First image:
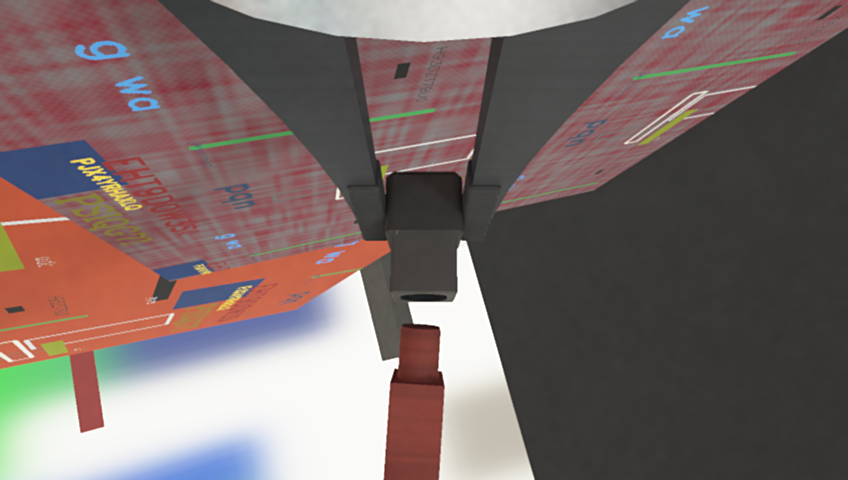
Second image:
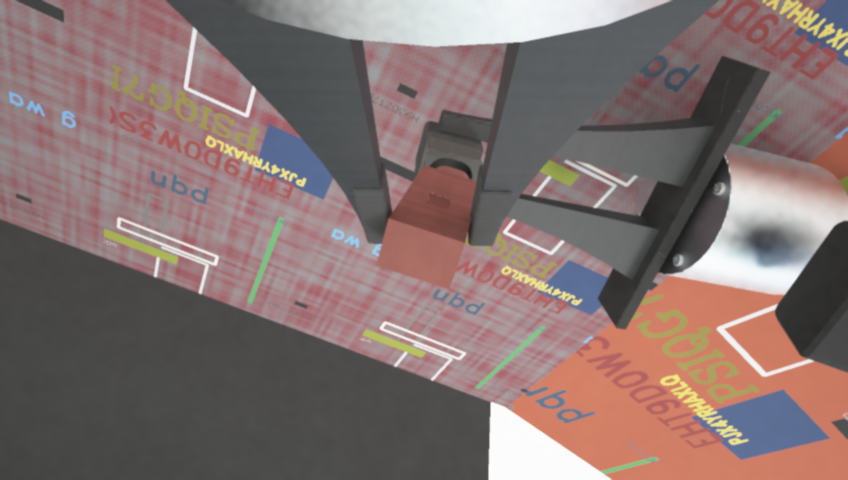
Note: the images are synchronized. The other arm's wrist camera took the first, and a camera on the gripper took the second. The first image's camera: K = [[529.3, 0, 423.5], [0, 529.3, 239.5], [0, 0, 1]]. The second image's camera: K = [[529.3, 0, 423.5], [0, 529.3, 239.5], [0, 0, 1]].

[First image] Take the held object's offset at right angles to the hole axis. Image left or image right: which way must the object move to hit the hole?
Image right
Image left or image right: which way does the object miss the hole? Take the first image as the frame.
Image left
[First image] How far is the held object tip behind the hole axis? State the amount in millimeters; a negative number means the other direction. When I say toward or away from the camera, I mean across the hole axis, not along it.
0.2
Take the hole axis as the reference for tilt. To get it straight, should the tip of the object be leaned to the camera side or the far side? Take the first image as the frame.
Lean it 10.0° to the far side.
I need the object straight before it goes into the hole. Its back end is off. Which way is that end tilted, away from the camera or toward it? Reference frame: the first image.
Away from the camera.
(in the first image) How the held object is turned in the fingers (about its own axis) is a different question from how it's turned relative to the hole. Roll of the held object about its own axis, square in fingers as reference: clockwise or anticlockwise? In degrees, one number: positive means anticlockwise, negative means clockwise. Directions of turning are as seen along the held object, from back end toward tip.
-14.7
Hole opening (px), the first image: (423, 298)
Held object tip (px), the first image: (421, 326)
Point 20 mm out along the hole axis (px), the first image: (423, 377)
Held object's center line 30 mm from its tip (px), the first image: (413, 445)
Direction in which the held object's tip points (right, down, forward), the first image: [0.06, -1.00, 0.06]
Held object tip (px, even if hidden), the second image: (450, 181)
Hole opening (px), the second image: (449, 175)
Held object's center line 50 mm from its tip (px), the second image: (428, 233)
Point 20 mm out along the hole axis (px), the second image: (451, 198)
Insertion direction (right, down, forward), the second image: [0.01, -0.48, 0.88]
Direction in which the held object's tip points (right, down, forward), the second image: [0.16, -0.38, 0.91]
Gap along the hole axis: 7.2 mm
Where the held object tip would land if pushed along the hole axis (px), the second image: (449, 173)
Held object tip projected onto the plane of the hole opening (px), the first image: (421, 298)
